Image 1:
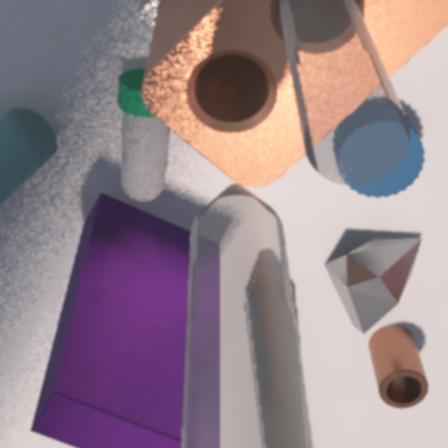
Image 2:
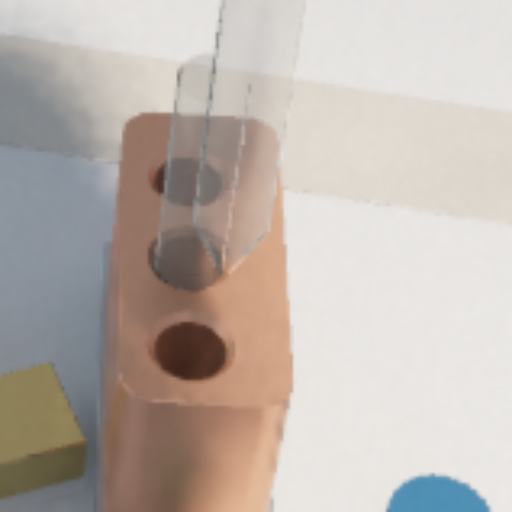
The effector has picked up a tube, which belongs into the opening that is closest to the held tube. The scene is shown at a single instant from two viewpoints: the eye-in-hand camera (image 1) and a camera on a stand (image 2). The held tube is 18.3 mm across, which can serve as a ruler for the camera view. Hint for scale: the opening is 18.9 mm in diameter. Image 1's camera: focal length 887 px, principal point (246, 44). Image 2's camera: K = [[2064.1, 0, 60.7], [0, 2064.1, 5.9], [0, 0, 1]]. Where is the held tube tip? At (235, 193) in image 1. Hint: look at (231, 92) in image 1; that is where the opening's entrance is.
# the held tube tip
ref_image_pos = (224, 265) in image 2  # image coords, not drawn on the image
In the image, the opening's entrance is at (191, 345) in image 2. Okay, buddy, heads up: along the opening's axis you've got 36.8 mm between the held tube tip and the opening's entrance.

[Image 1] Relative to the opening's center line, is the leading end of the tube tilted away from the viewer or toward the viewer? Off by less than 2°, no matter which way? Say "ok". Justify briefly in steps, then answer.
If it were straight, the tube would be seen about 31° from end-on
It's seen about 30° from end-on
Its rear end leans 31 - 30 = 1° toward the viewer, so its leading end points away from the viewer
So: ok
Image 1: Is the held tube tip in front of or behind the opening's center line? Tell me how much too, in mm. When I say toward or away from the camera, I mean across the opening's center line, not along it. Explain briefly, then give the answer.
Image 1: leading end at (235, 193), opening at (231, 92)
Image 2: leading end at (224, 265), opening at (191, 345)
Let g be the gap along the axis, d the offset away from image 1's camera, and s the offset to the right in image 1
s ≈ 0.1 mm
In image 1 it looks 21.5 mm out along the axis: 0.42 g + 0.91 d = 21.5
In image 2 it looks 20.2 mm out along the axis: 0.63 g - 0.47 d + 0.61 s = 20.2
Solving: g = 36.9 mm, d = 6.6 mm
So: 6.6 mm behind
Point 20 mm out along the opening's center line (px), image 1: (233, 129)
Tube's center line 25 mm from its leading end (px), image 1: (238, 261)
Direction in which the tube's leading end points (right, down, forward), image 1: [-0.04, -0.36, 0.93]
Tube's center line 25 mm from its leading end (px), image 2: (235, 194)
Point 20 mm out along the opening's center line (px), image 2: (198, 295)
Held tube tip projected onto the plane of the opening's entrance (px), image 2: (210, 361)
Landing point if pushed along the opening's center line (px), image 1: (233, 116)
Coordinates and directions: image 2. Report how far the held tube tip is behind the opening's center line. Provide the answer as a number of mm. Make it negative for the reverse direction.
-4.0
